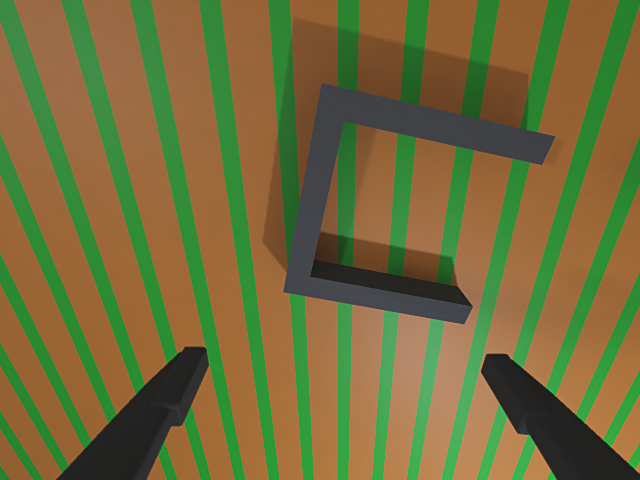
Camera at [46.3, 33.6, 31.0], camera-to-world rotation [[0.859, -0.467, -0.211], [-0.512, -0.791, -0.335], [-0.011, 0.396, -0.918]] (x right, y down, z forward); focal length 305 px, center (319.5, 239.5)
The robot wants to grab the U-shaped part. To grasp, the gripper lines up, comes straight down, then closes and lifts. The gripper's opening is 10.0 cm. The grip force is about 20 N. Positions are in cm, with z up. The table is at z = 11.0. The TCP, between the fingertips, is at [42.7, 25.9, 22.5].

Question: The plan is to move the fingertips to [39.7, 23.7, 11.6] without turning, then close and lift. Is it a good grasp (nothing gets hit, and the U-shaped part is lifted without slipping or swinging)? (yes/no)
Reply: no

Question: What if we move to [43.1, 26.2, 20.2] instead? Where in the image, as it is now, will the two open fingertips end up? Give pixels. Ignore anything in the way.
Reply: [229, 307] and [461, 312]

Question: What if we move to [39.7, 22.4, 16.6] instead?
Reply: [241, 341] and [406, 344]

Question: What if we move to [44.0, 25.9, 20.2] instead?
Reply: [251, 303] and [486, 308]

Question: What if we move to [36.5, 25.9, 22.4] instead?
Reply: [91, 412] and [334, 418]

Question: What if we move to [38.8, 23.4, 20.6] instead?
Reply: [191, 392] and [399, 397]

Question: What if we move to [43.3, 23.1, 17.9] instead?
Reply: [280, 323] and [469, 327]

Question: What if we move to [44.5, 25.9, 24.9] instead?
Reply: [229, 394] and [585, 402]
